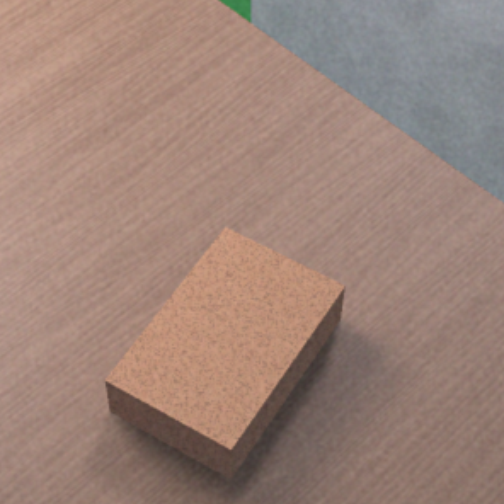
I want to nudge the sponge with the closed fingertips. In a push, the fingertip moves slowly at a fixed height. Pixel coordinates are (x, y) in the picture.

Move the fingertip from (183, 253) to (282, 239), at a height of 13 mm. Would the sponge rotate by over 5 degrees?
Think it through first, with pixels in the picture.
In the picture, it goes mostly right.
The center of mass is at (228, 348).
The push's line passes above the center of mass.
Pushing right, above the center of mass, turns it clockwise.
Answer: Yes
